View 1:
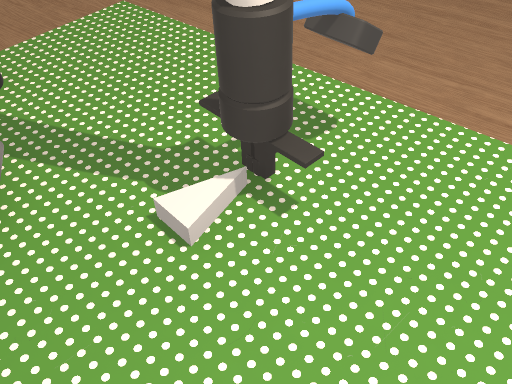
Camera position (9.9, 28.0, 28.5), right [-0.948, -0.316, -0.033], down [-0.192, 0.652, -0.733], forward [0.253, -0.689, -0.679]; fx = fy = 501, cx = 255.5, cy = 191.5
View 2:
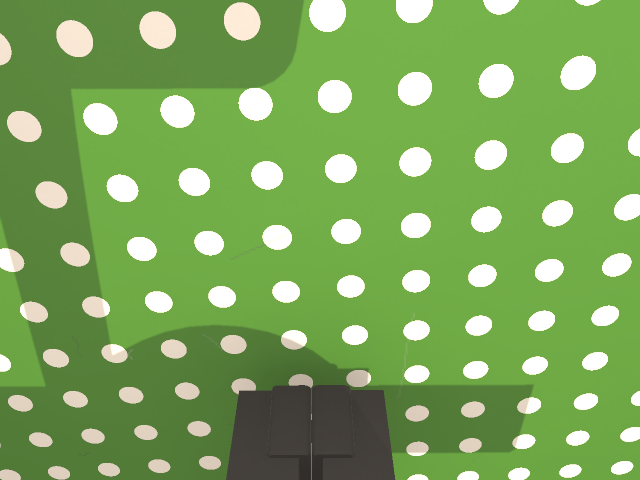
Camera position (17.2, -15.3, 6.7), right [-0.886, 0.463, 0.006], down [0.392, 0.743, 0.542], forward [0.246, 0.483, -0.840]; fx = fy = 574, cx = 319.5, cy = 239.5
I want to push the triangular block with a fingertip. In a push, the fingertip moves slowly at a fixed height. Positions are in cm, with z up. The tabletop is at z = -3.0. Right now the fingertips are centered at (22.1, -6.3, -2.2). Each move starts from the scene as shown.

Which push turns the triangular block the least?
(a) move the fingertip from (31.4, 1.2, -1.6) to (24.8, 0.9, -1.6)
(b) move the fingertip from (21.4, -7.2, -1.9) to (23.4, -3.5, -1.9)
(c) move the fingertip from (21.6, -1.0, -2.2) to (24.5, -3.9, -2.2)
(b)
